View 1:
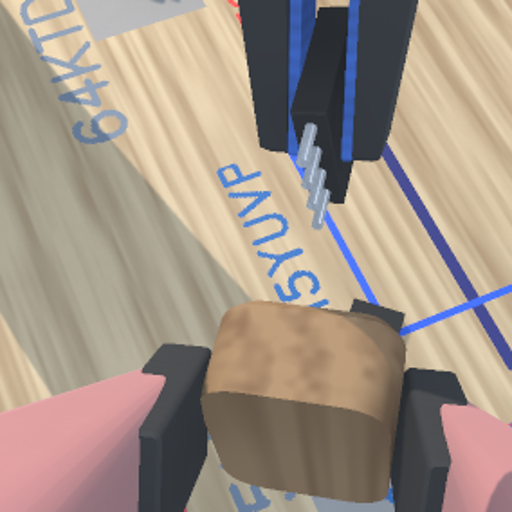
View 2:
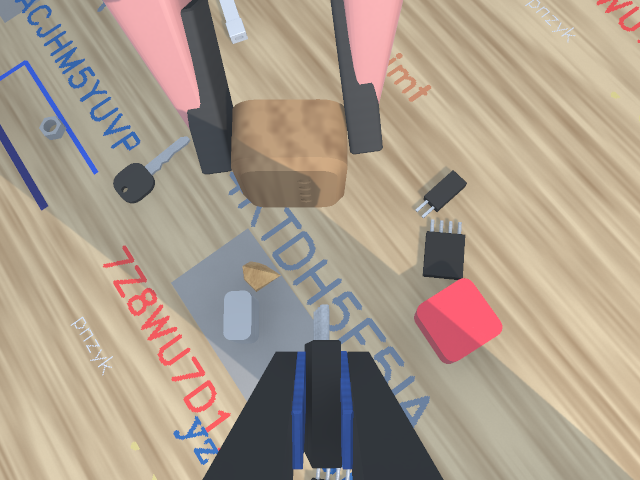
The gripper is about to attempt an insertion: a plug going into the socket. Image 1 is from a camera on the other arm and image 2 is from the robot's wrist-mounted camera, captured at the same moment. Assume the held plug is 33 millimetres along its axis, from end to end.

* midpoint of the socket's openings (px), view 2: (305, 191)
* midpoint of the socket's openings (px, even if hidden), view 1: (299, 358)

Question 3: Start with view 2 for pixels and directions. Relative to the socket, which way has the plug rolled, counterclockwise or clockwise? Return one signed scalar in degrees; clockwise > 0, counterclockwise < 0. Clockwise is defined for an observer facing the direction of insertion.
+6.0
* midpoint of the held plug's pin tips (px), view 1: (309, 196)
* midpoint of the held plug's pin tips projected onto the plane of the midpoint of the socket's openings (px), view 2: (320, 187)

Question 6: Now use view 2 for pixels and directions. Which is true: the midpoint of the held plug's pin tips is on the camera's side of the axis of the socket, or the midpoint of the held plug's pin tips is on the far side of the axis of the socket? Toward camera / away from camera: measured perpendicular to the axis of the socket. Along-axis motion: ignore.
camera's side

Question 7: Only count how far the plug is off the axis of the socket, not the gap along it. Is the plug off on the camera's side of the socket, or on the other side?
the camera's side
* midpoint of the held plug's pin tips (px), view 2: (320, 308)
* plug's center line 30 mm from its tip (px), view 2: (321, 446)
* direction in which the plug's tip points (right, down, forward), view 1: [-0.19, 0.89, -0.41]

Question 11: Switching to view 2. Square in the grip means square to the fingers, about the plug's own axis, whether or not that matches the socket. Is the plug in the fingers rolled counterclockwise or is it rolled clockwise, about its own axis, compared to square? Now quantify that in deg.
clockwise, 6.0°

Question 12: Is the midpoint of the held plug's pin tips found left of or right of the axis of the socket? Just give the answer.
right

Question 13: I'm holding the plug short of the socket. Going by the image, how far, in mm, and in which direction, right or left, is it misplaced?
3.8 mm, right
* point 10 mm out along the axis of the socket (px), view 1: (311, 305)
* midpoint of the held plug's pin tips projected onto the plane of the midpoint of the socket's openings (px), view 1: (273, 344)
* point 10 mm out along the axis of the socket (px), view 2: (304, 230)
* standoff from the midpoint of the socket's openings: 29.1 mm
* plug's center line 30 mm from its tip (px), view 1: (341, 67)
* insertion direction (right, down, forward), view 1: [-0.19, 0.89, -0.41]

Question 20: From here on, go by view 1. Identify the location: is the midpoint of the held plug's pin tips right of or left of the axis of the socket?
left

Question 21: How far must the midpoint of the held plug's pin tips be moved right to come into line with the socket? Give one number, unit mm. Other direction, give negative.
+4.4

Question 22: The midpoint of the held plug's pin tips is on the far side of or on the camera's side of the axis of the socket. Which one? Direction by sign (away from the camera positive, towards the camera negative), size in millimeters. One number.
-2.4

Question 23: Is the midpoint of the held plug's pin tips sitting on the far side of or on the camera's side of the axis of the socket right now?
camera's side
